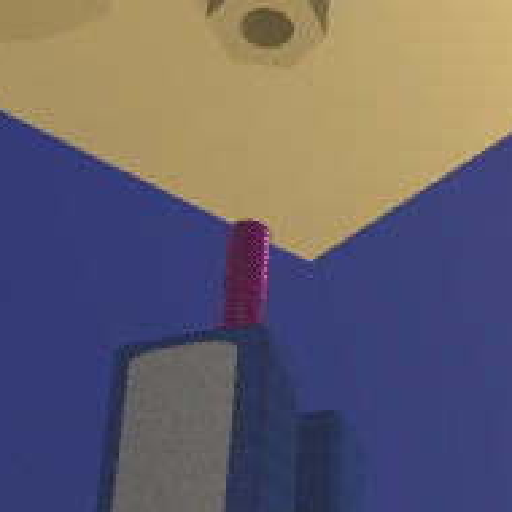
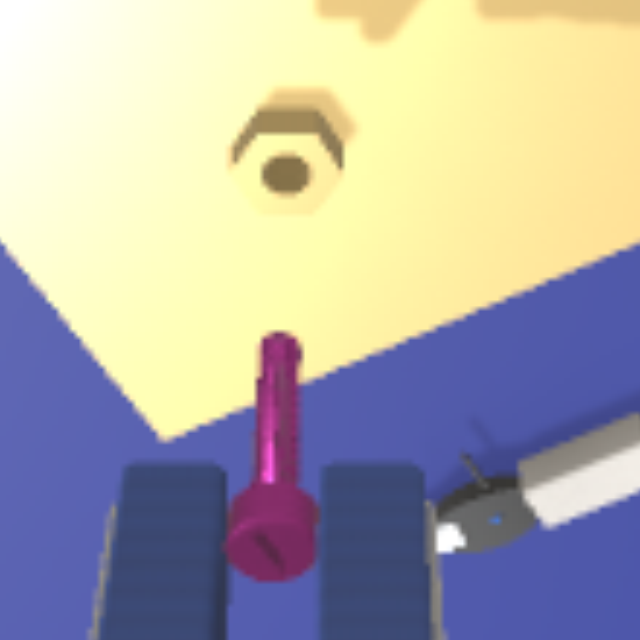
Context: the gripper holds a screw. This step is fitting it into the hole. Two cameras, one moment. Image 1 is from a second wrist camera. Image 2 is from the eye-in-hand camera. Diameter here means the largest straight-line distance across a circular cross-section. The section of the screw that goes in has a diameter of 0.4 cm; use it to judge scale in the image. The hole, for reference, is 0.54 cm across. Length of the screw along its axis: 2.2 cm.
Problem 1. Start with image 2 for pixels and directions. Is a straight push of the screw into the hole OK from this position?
Yes. It's lined up and straight, so guide it straight in.
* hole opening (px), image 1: [266, 28]
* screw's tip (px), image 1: [249, 231]
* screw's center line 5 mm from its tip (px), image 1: [245, 277]
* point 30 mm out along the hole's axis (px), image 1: [243, 291]
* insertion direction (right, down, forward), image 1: [0.07, -0.94, 0.33]
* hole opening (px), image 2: [286, 174]
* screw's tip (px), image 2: [280, 346]
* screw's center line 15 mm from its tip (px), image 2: [274, 482]
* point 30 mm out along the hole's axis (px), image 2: [278, 401]
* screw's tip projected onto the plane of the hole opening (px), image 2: [286, 175]
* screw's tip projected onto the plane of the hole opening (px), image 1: [267, 28]
